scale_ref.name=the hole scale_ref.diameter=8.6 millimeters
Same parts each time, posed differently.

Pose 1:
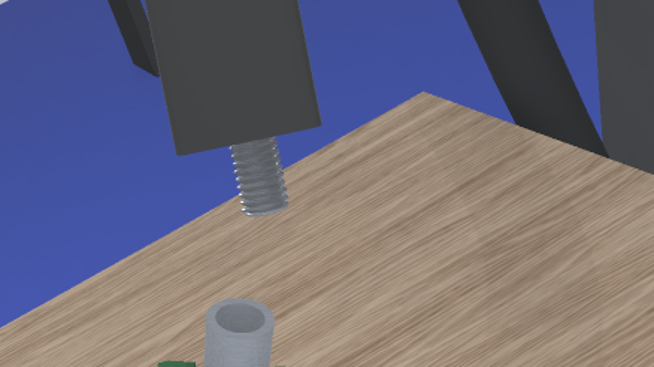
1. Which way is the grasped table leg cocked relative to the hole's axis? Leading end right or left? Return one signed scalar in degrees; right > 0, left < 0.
+16
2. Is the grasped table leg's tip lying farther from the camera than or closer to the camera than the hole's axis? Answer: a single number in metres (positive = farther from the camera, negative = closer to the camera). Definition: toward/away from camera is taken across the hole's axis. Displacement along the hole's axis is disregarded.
+0.0061
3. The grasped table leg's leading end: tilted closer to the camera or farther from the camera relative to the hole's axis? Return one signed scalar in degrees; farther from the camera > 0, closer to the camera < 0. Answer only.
-14
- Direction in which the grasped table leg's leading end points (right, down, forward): [0.22, 0.89, 0.40]

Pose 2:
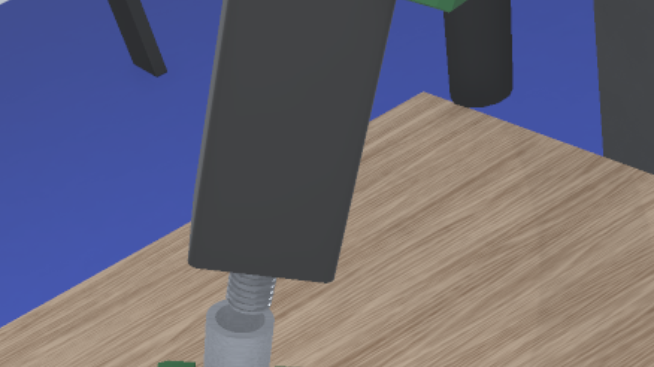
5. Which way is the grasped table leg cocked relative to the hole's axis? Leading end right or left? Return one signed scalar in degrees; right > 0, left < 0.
-4
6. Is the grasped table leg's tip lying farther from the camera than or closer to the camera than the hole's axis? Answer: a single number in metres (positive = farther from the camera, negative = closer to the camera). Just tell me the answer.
-0.0015
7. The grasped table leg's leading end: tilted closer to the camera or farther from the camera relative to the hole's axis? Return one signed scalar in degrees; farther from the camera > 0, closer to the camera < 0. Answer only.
+2
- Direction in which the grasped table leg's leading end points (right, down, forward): [-0.12, 0.74, 0.66]

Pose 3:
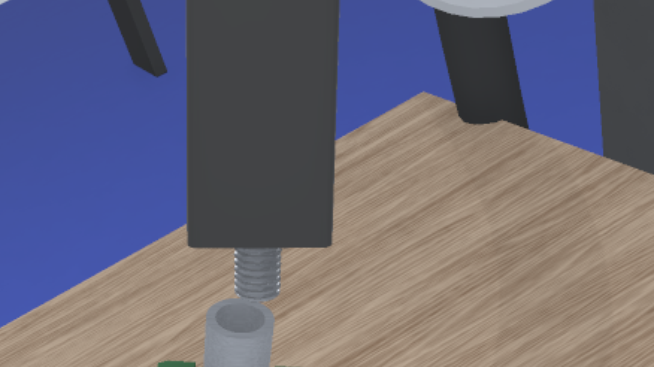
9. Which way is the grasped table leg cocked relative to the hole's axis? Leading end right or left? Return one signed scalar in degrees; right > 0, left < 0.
+4
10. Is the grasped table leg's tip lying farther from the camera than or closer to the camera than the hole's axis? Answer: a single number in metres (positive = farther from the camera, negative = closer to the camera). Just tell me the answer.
+0.0014
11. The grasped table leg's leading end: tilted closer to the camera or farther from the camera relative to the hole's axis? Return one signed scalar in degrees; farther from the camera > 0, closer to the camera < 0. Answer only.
-7
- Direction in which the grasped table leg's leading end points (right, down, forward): [0.02, 0.84, 0.54]

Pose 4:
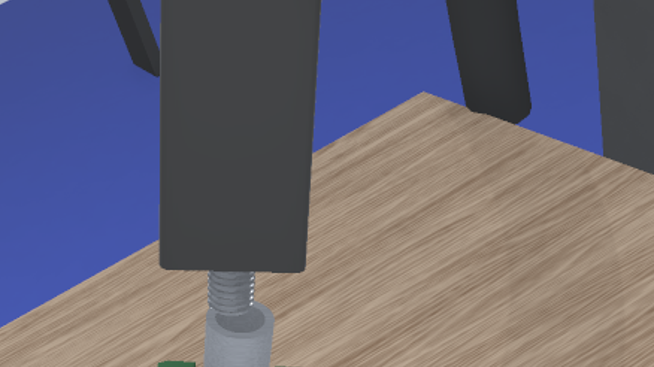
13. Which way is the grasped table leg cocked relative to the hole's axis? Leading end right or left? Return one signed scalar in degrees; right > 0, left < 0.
+2
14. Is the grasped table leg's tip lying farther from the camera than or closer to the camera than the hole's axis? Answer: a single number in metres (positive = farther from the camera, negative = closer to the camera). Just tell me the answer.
-0.0009
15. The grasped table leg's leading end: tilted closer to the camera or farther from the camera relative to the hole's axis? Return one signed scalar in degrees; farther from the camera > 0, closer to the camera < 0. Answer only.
-1
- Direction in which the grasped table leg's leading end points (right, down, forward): [-0.01, 0.79, 0.62]

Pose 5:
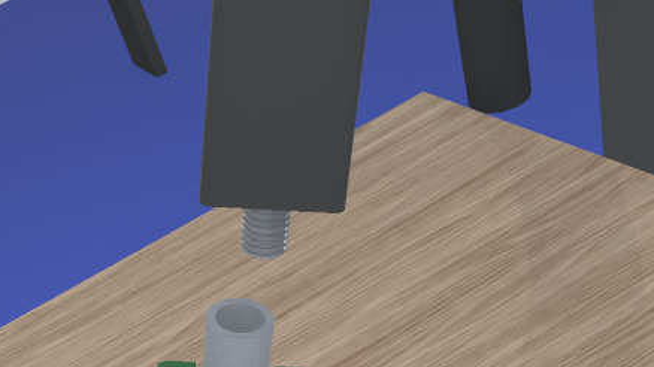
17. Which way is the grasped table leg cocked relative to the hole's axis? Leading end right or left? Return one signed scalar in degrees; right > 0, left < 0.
0
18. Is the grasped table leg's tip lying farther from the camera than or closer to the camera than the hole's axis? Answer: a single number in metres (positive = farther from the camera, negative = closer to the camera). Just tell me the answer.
+0.0057
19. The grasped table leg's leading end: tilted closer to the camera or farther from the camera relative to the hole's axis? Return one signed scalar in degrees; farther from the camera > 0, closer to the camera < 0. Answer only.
0
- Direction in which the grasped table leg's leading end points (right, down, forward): [-0.04, 0.77, 0.63]

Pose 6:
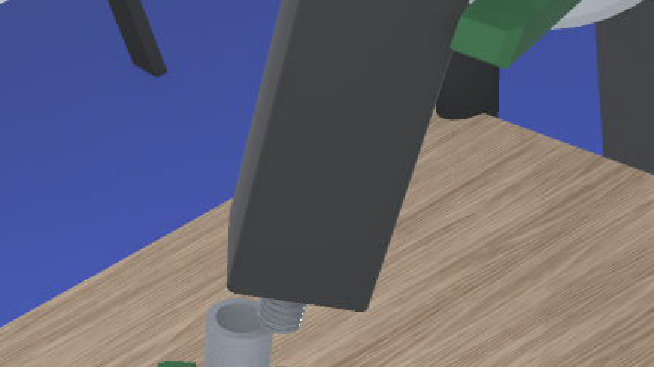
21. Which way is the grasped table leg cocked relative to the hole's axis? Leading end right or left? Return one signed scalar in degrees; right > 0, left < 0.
-7
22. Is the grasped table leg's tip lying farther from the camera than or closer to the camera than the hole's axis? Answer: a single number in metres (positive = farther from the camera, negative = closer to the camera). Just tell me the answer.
-0.0004
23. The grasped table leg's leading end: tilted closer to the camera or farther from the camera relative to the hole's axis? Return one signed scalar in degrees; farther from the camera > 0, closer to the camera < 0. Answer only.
+5
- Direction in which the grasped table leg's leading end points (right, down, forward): [-0.16, 0.70, 0.69]

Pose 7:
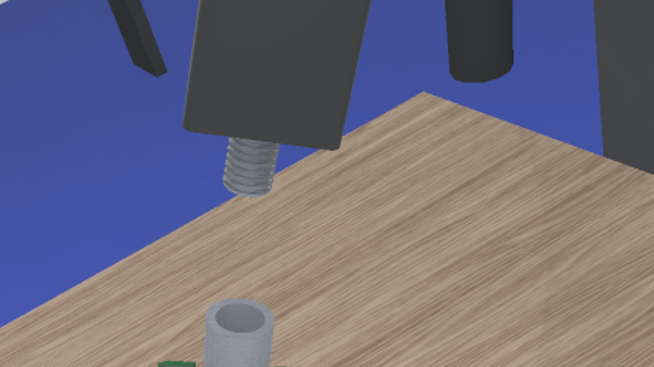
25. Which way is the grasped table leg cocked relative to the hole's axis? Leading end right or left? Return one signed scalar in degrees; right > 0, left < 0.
-5
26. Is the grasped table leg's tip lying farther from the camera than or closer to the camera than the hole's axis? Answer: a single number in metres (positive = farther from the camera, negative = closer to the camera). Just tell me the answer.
+0.0023
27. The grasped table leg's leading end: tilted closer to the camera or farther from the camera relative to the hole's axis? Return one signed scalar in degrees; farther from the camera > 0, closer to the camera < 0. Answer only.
+2
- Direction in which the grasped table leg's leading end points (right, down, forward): [-0.13, 0.74, 0.66]

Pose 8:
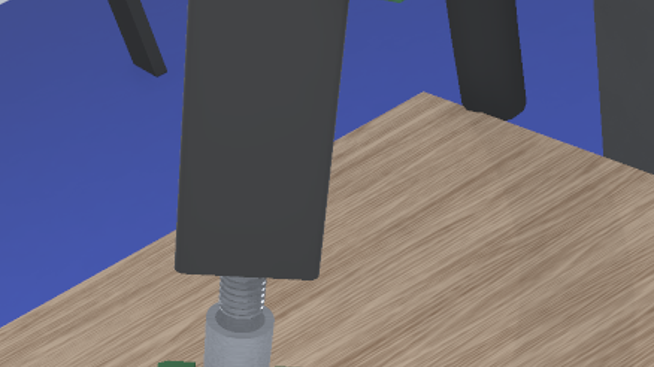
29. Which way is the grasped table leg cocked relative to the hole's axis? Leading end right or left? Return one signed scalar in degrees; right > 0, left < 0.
0
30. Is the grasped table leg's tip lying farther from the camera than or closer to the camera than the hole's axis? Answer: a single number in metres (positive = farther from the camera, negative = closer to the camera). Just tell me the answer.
0.0000
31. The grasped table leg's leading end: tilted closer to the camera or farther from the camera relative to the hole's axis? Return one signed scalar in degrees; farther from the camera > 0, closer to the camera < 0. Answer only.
0
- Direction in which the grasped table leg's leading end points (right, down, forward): [-0.04, 0.77, 0.63]
